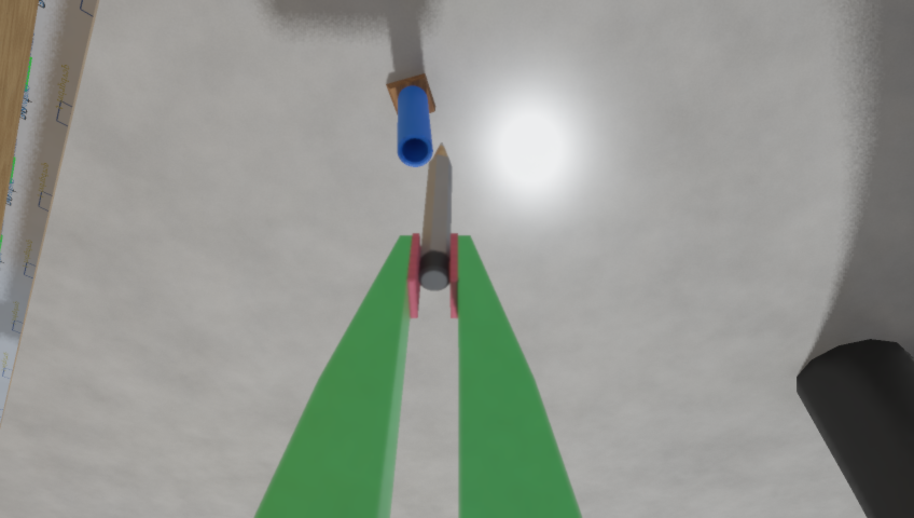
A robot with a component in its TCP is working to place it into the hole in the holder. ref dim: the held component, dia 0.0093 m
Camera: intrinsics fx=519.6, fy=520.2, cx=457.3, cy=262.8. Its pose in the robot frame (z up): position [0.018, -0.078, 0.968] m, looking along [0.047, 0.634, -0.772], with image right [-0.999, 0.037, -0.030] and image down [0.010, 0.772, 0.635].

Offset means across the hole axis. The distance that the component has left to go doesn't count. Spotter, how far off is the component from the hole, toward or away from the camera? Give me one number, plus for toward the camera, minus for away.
+3.2 mm
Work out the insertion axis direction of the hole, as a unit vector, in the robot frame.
[0.12, 0.03, -0.99]
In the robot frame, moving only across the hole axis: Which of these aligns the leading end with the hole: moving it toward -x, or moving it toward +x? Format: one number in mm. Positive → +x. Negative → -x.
11.3
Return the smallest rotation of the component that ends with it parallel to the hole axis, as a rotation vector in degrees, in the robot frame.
[1, -5, 0]
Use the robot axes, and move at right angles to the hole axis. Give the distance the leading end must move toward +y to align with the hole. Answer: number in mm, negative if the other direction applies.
3.3
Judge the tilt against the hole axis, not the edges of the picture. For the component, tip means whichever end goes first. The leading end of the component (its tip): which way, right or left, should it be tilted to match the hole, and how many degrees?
Left, 4.9°
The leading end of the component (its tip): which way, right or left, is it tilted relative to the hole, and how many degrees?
Right, 4.9°
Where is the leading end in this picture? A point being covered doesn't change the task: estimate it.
(441, 143)
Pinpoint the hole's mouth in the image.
(415, 151)
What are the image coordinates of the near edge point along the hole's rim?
(413, 139)
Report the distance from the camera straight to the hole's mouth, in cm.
22.4 cm
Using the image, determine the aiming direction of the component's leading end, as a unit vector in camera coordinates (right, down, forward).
[0.00, -0.62, 0.79]
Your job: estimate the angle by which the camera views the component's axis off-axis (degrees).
25.3°
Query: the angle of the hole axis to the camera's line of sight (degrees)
25.3°
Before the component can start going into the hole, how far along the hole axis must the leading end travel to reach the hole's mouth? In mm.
1.4 mm
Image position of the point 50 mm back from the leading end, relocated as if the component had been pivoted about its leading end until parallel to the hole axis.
(450, 206)
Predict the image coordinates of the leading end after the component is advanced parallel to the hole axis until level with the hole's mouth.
(441, 141)
